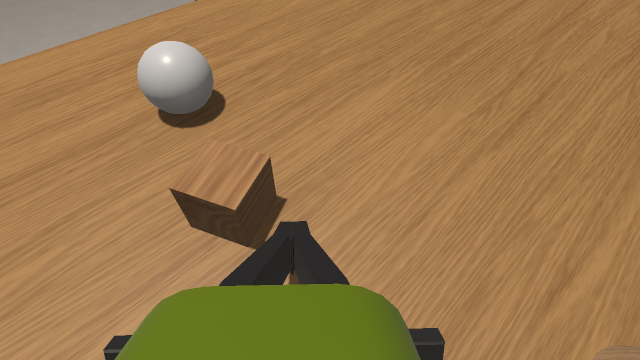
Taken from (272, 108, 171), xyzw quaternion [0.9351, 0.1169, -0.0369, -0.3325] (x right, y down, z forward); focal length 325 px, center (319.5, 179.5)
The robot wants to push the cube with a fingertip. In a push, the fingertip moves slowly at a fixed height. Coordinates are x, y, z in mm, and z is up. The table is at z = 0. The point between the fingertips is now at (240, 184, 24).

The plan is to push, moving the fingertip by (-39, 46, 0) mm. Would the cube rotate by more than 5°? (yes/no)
yes

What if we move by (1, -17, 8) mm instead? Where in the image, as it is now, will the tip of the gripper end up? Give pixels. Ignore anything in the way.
(283, 261)

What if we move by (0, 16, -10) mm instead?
(303, 222)
